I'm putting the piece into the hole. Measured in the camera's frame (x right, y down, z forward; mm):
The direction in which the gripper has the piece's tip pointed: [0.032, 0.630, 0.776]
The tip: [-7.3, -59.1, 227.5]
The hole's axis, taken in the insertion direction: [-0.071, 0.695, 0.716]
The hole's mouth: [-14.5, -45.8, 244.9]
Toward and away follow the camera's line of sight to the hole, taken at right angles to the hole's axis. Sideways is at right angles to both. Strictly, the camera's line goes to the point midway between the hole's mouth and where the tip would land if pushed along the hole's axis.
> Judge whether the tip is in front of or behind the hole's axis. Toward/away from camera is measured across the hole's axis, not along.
in front

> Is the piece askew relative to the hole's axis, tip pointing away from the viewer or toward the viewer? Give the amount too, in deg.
5.1 degrees away

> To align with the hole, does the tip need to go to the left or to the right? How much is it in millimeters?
6 mm left

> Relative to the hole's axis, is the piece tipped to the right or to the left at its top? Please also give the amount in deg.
5.9 degrees left
